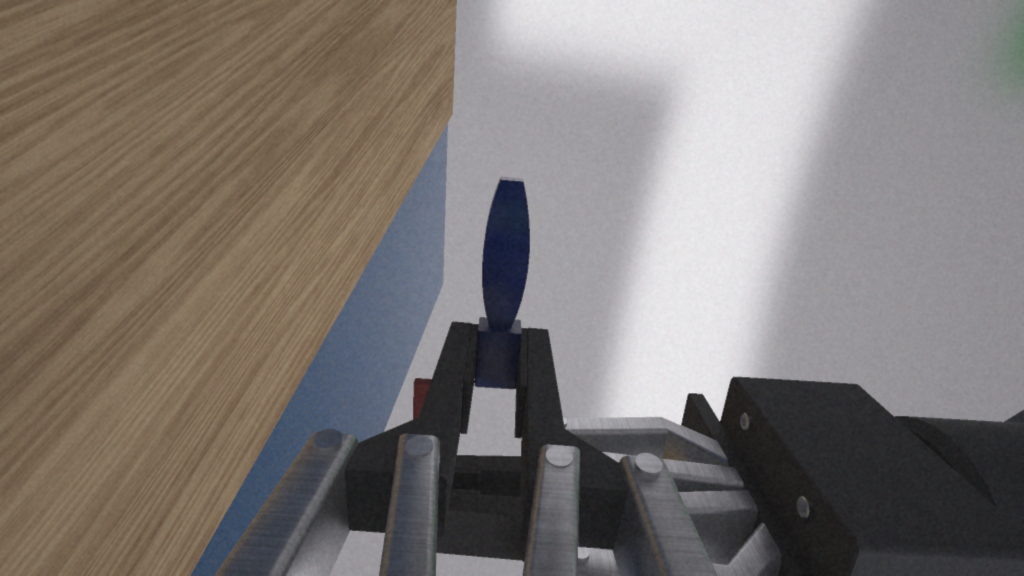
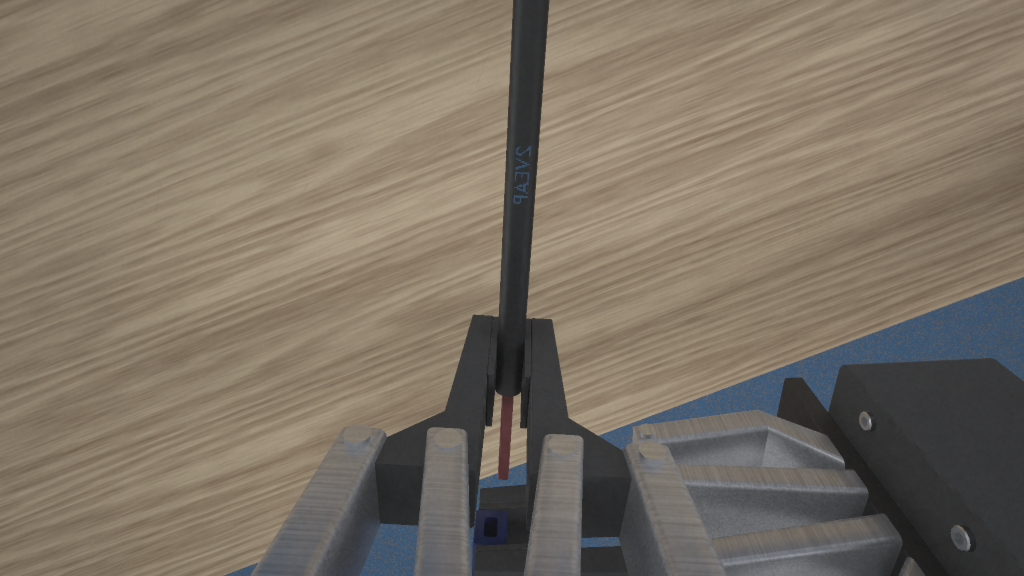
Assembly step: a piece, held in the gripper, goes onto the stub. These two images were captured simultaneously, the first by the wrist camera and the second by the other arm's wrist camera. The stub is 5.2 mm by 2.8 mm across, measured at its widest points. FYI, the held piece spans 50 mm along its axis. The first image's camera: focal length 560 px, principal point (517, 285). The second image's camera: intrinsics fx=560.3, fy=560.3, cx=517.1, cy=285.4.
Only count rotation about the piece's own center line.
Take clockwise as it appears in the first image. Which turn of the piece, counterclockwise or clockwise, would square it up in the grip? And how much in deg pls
2° clockwise
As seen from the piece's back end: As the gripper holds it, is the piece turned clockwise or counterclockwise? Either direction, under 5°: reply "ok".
ok
